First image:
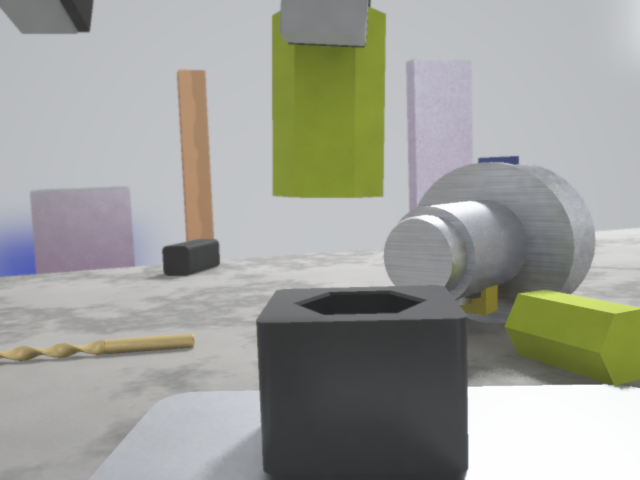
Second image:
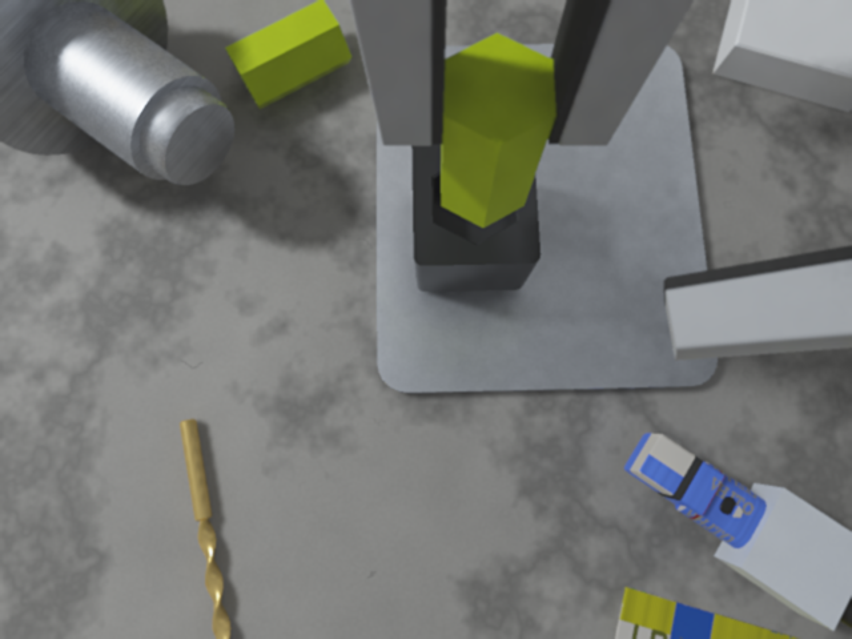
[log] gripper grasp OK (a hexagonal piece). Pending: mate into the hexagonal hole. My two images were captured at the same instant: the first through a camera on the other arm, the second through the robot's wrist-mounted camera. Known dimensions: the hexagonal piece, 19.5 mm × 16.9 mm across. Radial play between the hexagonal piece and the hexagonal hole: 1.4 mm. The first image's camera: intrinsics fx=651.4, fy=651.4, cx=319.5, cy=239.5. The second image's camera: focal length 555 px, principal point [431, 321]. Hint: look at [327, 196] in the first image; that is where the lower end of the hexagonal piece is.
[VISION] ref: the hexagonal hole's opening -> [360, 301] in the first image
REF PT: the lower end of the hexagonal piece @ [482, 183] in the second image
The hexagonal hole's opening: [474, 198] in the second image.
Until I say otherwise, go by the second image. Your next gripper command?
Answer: Tilt the hexagonal piece's top 2 deg toward the viewer, pivoting on its bottom. Shift the hexagonal piece 1.0 mm to the left and 5.0 mm away from the viewer. Then push it straight in.
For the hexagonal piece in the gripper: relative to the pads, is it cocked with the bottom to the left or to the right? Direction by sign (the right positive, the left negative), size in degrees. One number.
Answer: 0
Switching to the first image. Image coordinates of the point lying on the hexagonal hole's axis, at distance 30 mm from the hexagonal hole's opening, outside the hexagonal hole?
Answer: [354, 131]
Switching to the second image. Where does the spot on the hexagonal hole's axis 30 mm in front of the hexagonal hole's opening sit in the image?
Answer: [486, 132]
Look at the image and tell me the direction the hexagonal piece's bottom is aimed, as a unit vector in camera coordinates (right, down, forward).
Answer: [0.01, 0.23, 0.97]
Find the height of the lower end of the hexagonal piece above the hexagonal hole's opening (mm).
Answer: 18.9 mm
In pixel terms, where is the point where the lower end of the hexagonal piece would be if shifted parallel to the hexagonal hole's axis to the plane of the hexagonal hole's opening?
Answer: [475, 218]
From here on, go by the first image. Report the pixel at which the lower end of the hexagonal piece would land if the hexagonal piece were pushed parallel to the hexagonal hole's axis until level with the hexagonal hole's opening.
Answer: [331, 302]
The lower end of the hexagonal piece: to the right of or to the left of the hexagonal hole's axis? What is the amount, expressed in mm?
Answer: Left, 5.1 mm
